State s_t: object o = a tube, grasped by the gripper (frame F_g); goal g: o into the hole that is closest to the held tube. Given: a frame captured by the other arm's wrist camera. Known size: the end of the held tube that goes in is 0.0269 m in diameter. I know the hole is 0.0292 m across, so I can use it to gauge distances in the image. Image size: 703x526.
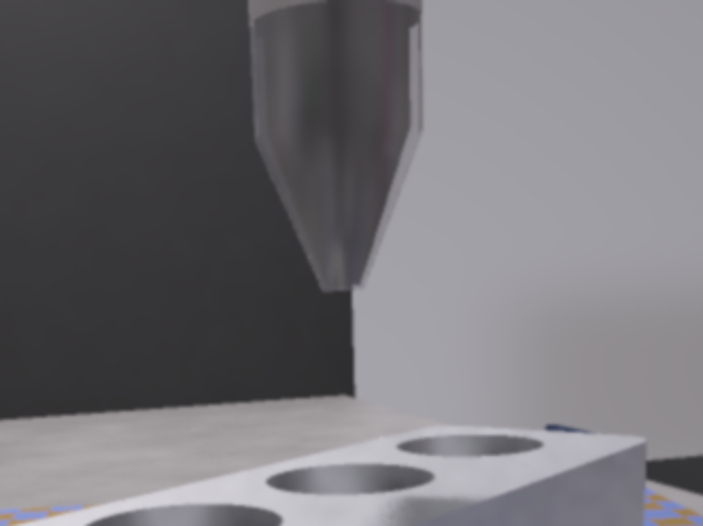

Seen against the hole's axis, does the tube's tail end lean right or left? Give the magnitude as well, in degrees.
0 degrees

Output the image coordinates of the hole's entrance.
(349, 478)

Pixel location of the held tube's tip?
(343, 290)

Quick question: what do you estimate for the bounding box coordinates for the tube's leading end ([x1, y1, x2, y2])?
[323, 289, 363, 291]

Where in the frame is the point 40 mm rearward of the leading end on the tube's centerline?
(335, 30)

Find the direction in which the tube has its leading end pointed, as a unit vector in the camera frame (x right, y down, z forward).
[0.05, 0.98, 0.21]

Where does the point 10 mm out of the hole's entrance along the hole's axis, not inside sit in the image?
(348, 420)

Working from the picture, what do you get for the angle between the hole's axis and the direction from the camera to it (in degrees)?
79 degrees

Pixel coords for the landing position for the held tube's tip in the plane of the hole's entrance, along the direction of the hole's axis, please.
(348, 478)

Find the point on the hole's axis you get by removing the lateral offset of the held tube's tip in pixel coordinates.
(344, 290)
